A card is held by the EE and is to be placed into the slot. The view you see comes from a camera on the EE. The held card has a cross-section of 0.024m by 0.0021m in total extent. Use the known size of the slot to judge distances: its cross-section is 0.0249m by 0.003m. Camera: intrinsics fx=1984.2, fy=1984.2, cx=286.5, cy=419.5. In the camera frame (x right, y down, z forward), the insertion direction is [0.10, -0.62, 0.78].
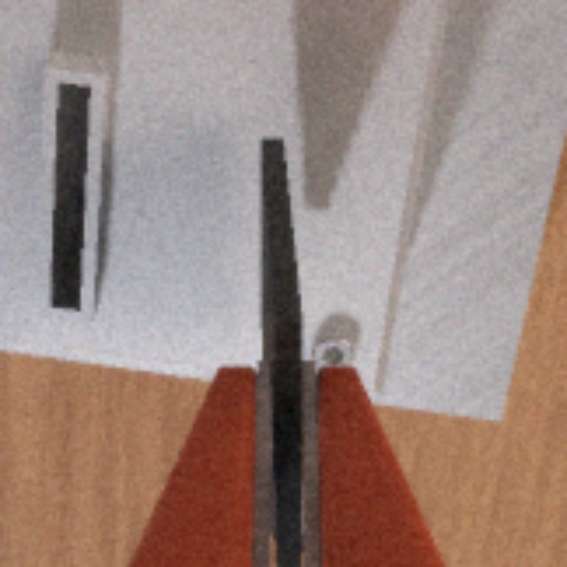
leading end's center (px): x=272, y=256
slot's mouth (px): x=69, y=201
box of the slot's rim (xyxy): [50, 82, 90, 311]
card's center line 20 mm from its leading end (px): x=282, y=373
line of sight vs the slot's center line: 34.6°
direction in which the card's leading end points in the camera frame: [-0.05, -0.56, 0.83]
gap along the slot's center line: 3 mm
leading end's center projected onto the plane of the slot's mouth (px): x=275, y=240
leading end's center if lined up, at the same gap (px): x=64, y=217

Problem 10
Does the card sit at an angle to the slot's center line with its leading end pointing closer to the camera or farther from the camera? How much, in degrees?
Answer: 7.0° farther

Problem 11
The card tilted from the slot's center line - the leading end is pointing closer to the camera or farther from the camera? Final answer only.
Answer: farther

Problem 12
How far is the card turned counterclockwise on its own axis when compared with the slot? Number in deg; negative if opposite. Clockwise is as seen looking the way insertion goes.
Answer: 6.1

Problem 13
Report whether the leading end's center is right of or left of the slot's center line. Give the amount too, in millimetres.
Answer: 19 mm right

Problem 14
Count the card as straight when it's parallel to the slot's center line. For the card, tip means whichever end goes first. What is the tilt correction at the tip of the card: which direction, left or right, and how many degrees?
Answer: Right, 6.8°

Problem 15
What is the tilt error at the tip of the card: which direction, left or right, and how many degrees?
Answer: Left, 6.8°
